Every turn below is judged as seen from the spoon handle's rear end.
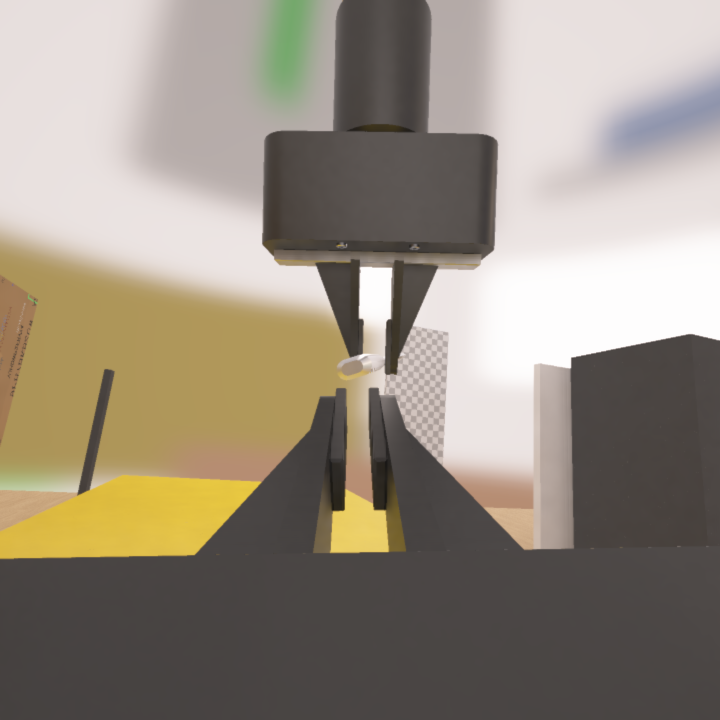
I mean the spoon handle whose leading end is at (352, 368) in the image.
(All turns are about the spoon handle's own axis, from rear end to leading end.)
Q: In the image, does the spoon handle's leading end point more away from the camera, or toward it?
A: Toward

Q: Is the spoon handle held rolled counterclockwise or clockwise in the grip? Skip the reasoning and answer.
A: Clockwise
